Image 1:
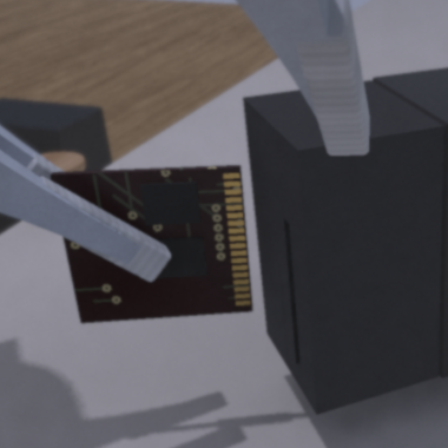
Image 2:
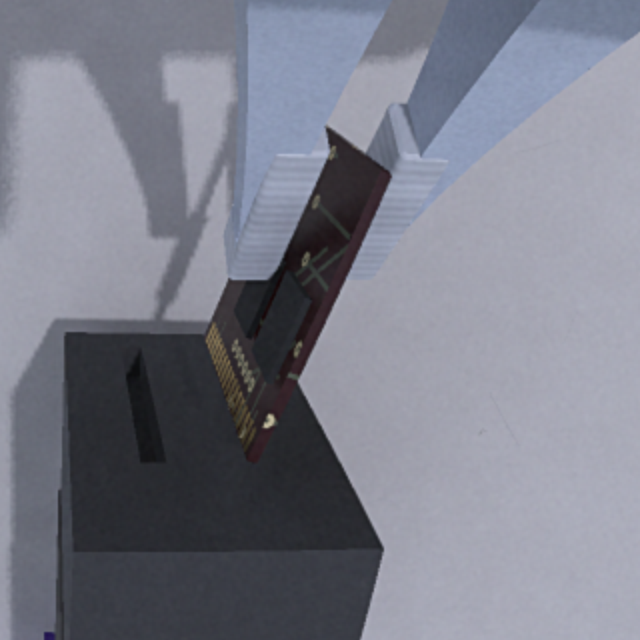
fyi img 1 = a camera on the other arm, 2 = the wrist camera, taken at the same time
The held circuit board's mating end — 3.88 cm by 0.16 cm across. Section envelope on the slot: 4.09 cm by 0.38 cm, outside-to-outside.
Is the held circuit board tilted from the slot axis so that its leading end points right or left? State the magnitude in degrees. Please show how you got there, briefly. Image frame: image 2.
Leading end at [227, 393]
30 mm back along its center line: [309, 208]
If it were straight, that would be at [245, 194]
The difference has a component of 64.9 px right
At about 7.28 px/mm, that's 64.9 / 7.28 = 8.9 mm
Its rear end leans asin(8.9 / 30) = 17° that way, so its leading end points left
So: Left, 17°
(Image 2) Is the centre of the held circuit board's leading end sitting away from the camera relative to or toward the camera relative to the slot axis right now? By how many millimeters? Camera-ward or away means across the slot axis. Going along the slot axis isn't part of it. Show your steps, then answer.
Image 2: leading end at [227, 393], slot at [141, 398]
Image 1: leading end at [247, 241], slot at [292, 298]
Let g be the gap along the axis, d the offset away from image 2's camera, and s the offset to the right in image 2
s ≈ 13.1 mm
In image 2 it looks 1.5 mm out along the axis: 0.9 g + 0.44 d - 0.02 s = 1.5
In image 1 it looks -15.8 mm across the axis (down is positive): 0.75 d - 0.67 s = -15.8
Solving: g = 6.5 mm, d = -9.4 mm
So: Toward, 9.4 mm
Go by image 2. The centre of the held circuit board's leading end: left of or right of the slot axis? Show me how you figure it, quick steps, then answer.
Leading end at [227, 393], slot at [141, 398]
Gap along the axis ≈ 6.7 mm
Pushed straight in, it lands at [222, 433]
Its miss has a component of 84.3 px right
Scale that way ≈ 6.42 px/mm
Offset = 84.3 / 6.42 = 13.1 mm
So: Right
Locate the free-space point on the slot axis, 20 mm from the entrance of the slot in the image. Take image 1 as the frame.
[209, 318]
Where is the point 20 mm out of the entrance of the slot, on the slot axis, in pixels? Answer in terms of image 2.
[148, 279]
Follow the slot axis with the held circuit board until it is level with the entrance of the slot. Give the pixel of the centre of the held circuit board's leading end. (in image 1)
[274, 235]
